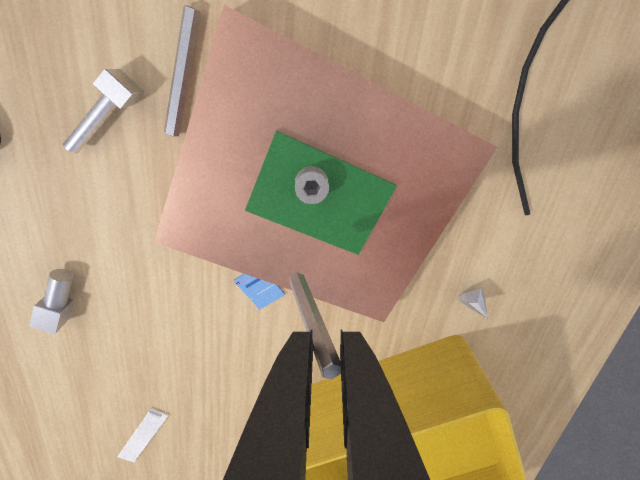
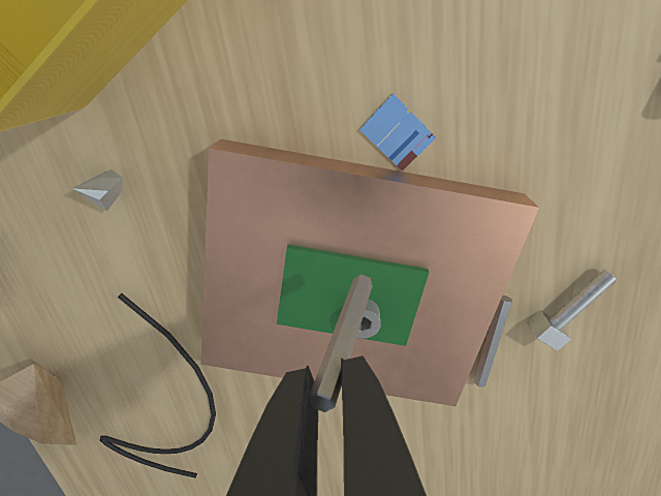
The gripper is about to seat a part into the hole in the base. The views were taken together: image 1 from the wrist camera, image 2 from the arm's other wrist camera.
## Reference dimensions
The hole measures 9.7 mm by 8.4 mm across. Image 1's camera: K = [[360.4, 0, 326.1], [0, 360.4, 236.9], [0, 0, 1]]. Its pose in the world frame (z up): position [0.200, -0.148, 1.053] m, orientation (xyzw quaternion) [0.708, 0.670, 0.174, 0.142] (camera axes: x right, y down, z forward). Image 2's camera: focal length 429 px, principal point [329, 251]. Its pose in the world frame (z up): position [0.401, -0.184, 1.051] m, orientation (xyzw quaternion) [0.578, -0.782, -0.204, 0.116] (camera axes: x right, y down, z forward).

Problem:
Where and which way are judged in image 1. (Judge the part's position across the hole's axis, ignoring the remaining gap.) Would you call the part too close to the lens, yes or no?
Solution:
No

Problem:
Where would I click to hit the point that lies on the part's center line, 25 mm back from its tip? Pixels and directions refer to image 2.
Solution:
[351, 316]

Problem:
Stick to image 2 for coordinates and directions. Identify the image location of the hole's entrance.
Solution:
[363, 324]

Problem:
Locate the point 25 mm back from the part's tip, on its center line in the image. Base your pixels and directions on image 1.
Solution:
[306, 305]

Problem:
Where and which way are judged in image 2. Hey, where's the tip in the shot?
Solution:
[363, 281]

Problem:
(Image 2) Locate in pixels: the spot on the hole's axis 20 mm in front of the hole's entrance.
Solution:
[363, 348]

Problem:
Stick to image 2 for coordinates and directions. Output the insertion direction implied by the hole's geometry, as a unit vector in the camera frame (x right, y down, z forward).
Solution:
[0.05, -0.45, 0.89]

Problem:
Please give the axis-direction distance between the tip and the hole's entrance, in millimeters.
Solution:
26.8

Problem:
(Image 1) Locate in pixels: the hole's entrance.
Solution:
[312, 188]

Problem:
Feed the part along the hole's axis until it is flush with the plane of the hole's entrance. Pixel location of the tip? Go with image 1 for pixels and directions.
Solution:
[297, 255]

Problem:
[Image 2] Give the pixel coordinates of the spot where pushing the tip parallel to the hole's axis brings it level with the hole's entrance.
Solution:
[362, 254]

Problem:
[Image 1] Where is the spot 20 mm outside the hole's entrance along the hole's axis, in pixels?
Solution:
[312, 200]

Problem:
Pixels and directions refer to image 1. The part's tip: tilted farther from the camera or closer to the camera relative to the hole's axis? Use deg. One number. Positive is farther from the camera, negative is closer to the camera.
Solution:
+1

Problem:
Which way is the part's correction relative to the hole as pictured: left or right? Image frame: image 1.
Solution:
Right

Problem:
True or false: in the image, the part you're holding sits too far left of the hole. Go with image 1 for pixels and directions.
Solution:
True

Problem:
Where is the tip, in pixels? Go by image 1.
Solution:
[296, 278]

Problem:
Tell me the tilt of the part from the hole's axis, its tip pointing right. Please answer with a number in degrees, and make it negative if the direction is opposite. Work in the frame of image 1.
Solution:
-12

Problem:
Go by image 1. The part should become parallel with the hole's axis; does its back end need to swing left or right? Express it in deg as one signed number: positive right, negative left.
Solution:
-12

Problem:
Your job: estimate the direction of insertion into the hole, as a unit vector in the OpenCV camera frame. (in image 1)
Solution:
[-0.06, -0.43, 0.90]
